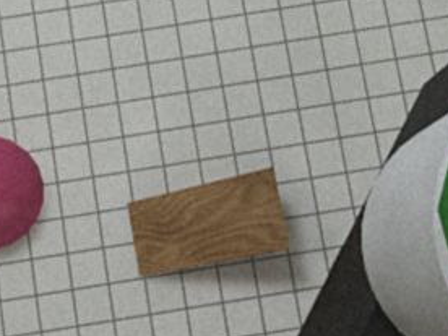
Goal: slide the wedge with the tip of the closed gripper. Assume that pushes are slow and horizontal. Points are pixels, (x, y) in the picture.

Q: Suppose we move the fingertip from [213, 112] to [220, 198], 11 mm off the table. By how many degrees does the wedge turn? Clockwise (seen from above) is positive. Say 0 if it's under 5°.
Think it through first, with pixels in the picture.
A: In the picture, it goes mostly down.
The center of mass is at [223, 221].
The push's line passes through the center of mass.
Pushing down, through the center of mass, slides it with almost no turn.
Answer: 0
